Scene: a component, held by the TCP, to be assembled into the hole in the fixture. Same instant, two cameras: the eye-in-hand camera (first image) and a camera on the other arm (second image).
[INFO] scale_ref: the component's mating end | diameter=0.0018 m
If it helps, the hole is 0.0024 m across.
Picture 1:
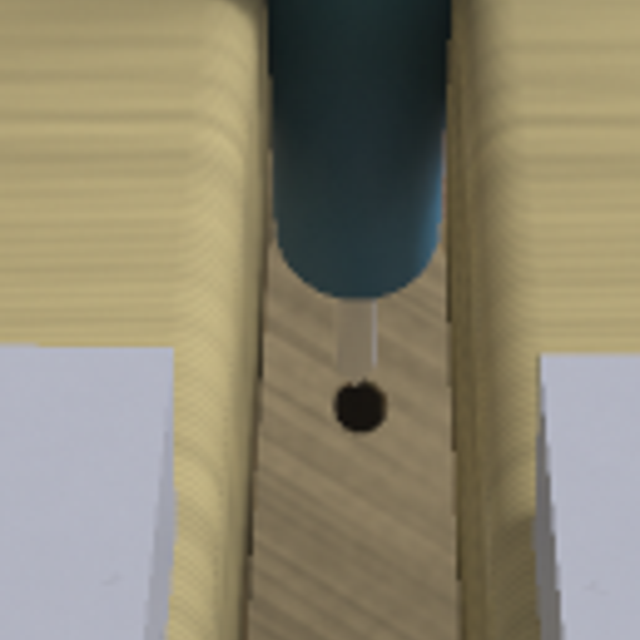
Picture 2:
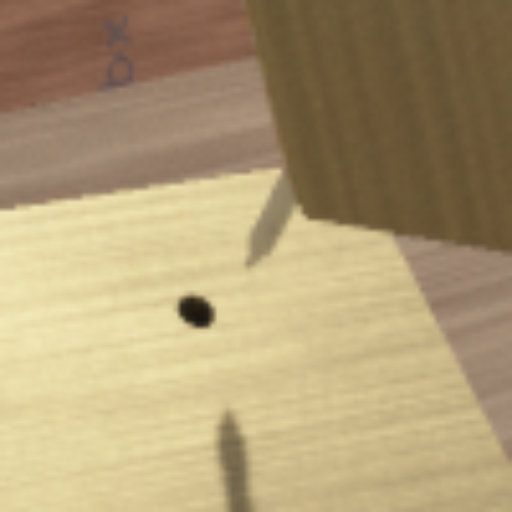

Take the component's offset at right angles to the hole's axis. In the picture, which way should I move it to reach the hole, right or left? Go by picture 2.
left
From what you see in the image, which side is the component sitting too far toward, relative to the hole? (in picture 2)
The right
